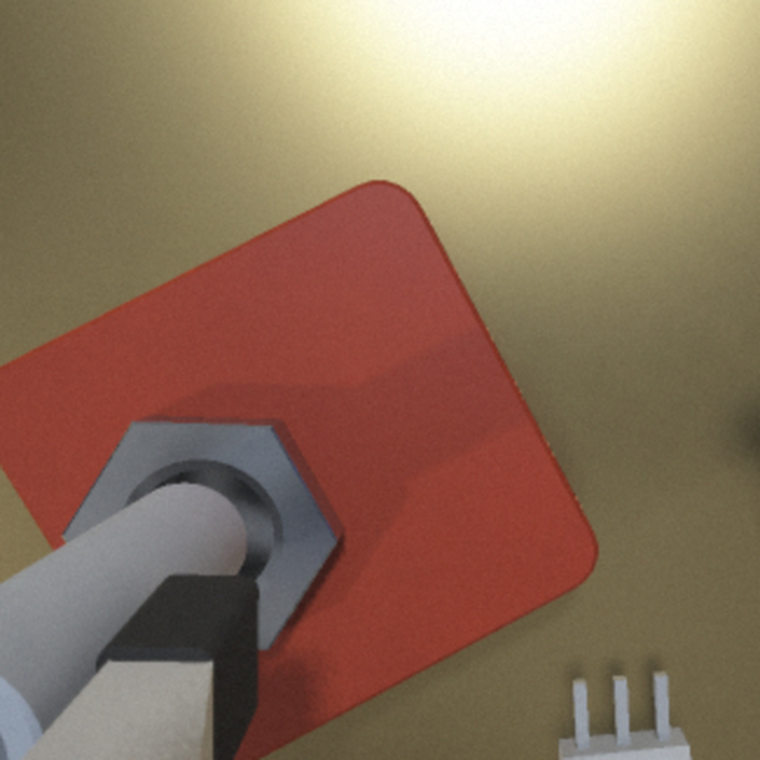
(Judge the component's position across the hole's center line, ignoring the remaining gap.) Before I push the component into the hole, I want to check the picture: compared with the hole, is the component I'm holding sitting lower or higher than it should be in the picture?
higher
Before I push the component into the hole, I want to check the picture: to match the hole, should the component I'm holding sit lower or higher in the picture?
lower
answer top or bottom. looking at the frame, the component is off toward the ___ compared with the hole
top
